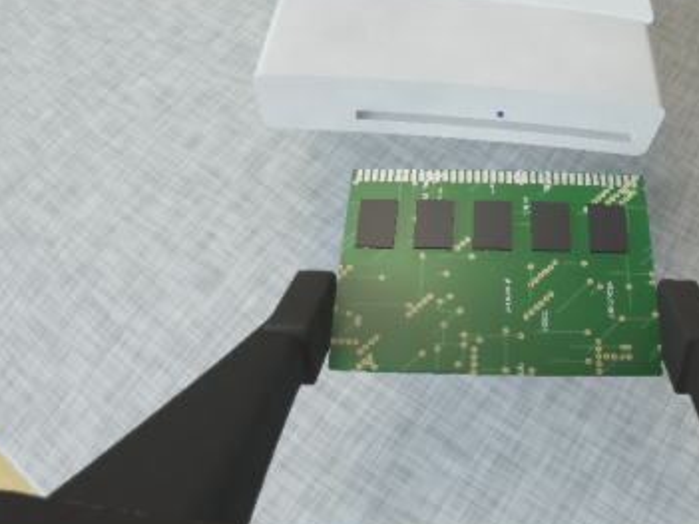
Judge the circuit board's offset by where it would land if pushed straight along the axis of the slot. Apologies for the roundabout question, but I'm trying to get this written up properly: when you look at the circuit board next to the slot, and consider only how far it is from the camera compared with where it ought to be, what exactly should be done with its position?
Move it farther from the camera
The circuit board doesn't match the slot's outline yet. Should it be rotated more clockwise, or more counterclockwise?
It should be rotated more clockwise.
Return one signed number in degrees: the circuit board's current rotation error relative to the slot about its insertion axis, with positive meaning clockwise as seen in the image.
-6
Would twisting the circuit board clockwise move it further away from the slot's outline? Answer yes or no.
No
